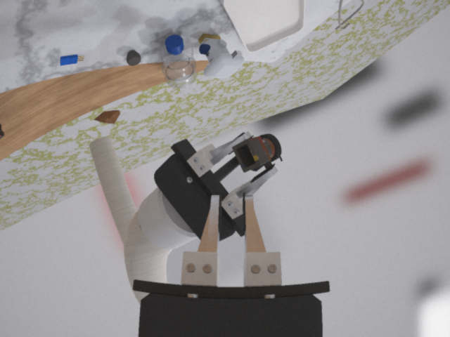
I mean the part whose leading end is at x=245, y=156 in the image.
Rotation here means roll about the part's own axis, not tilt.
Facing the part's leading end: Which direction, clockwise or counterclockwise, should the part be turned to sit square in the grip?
counterclockwise

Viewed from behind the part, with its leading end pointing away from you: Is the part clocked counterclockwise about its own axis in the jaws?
yes
